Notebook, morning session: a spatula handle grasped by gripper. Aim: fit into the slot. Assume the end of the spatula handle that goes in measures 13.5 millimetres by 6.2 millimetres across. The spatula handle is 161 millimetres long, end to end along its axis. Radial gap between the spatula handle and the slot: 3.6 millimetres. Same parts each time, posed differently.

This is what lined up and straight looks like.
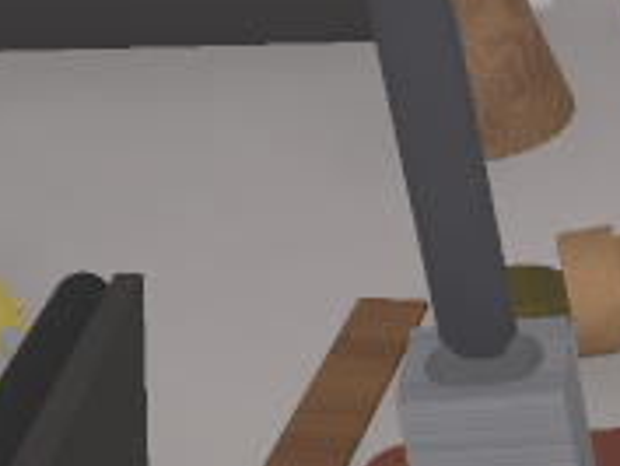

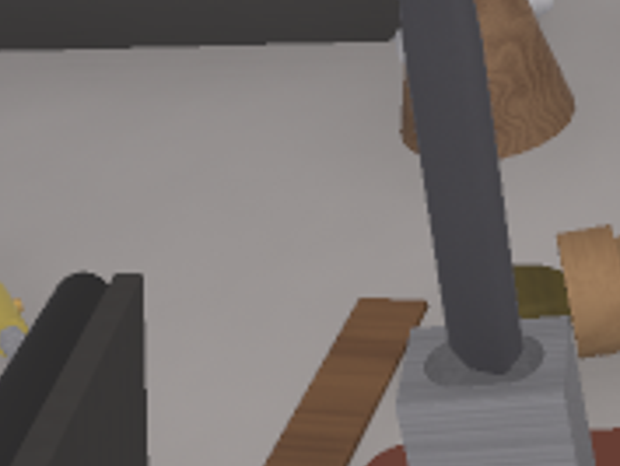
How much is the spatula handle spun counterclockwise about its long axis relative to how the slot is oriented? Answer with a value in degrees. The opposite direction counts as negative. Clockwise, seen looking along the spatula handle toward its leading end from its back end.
-21

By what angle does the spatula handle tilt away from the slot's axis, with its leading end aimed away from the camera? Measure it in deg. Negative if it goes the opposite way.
-1

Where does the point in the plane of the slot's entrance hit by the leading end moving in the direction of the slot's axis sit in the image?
[488, 366]

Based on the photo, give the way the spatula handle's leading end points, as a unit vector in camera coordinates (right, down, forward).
[0.13, 0.93, 0.35]

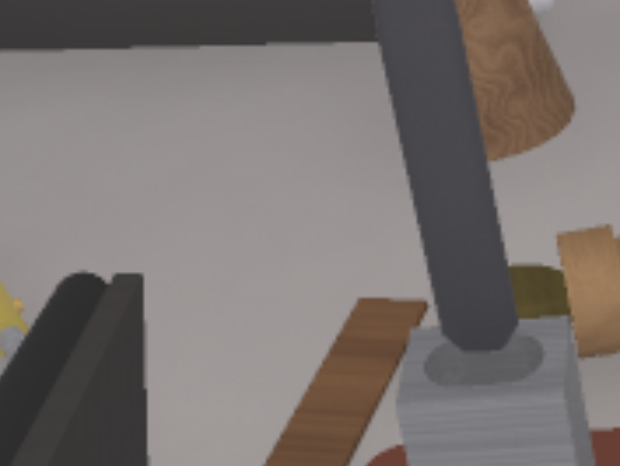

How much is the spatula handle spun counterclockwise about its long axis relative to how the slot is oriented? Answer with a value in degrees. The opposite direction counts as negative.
0

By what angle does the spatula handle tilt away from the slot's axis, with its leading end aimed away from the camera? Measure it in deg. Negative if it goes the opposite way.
0

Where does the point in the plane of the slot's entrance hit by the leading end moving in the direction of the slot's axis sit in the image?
[485, 350]

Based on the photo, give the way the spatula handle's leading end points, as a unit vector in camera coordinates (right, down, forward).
[0.18, 0.92, 0.36]

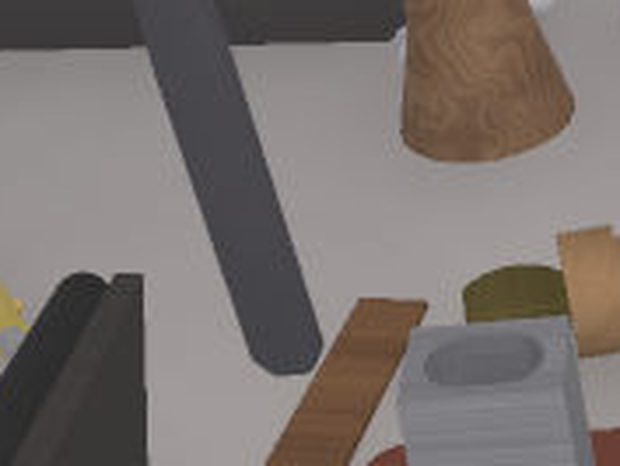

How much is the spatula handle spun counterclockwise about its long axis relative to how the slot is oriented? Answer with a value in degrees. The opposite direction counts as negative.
-4

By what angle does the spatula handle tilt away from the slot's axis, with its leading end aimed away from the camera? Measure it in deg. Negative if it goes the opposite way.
-1

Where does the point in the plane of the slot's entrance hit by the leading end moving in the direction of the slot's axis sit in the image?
[295, 375]

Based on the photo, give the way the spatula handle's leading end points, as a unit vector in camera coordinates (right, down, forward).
[0.24, 0.91, 0.34]

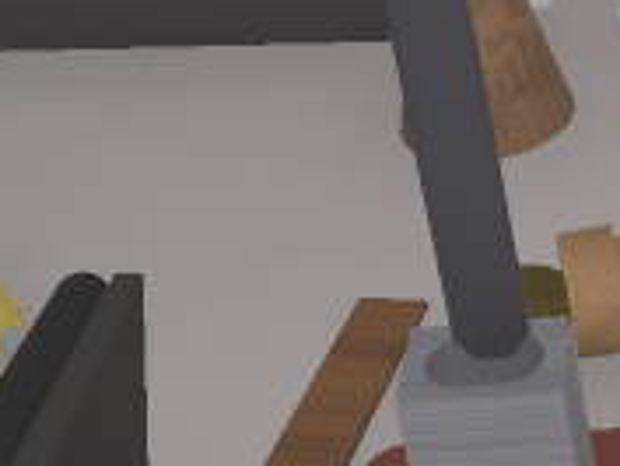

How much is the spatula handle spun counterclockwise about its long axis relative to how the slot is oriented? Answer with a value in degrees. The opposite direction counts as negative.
0

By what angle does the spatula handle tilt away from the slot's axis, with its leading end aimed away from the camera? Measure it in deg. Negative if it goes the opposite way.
0

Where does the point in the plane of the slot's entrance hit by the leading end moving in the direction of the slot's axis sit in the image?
[495, 352]

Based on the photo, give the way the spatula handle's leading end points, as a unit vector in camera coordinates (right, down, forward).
[0.17, 0.92, 0.36]

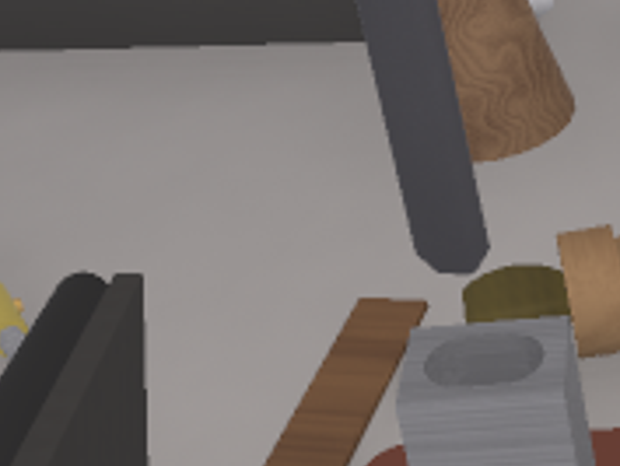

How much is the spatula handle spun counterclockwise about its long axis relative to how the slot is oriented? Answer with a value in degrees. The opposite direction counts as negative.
-15

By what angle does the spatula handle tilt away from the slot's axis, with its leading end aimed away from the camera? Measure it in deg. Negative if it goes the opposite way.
0

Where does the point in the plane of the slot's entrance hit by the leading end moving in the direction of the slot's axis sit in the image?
[471, 340]

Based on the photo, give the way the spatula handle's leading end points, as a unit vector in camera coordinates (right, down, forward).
[0.19, 0.91, 0.36]

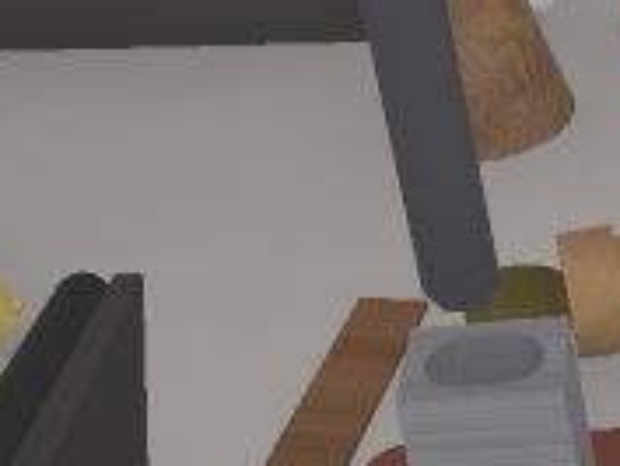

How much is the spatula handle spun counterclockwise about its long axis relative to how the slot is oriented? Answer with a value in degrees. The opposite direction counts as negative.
0

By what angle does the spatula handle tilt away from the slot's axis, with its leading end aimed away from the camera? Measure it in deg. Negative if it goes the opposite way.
0

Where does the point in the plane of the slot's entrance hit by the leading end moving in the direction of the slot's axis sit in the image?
[476, 356]

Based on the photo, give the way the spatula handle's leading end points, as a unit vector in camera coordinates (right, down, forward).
[0.18, 0.92, 0.35]

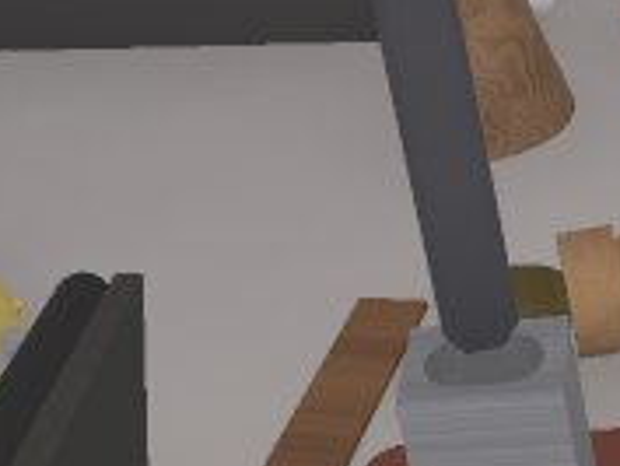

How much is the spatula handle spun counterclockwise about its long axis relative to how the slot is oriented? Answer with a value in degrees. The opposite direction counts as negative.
12

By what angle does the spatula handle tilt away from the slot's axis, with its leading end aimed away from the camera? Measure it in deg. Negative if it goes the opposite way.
0

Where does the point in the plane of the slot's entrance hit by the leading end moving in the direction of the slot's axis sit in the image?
[484, 344]

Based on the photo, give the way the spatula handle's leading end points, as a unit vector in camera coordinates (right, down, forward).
[0.18, 0.92, 0.36]
